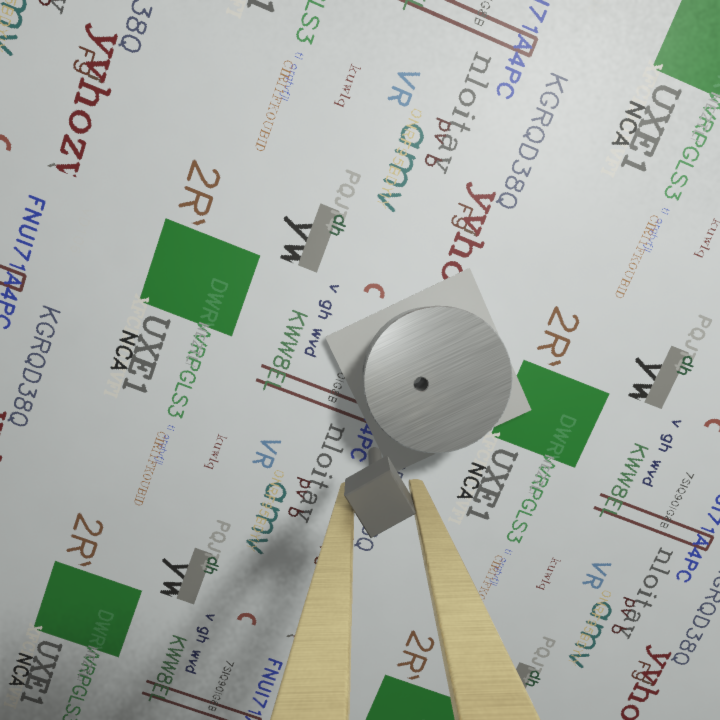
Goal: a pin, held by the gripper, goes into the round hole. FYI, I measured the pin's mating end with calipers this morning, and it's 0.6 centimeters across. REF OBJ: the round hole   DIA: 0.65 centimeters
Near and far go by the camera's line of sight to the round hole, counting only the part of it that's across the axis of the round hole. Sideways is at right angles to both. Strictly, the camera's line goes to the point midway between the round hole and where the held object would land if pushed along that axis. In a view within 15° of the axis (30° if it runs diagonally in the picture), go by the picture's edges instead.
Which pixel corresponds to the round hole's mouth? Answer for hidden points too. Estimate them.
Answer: [421, 384]

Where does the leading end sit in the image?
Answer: [374, 453]

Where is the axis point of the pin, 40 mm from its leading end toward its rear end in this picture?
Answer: [379, 494]

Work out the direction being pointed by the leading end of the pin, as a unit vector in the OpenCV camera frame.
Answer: [-0.01, -0.12, 0.99]

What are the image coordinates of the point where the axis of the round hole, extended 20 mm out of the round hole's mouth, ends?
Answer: [428, 393]

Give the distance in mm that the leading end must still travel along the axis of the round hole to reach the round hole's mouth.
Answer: Unclear from nearly end-on: about 1 to 21 mm. A side view would settle it.

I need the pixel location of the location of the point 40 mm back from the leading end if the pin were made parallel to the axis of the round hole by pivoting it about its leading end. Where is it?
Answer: [379, 494]

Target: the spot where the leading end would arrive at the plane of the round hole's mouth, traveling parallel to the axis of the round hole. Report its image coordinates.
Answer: [373, 444]

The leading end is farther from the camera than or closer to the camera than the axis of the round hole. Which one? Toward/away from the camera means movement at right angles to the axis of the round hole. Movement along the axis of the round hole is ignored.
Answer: Farther

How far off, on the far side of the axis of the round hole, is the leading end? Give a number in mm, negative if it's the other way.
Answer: +19

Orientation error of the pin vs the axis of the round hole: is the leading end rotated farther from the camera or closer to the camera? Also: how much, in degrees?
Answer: 0°

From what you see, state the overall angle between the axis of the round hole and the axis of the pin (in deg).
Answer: 0°
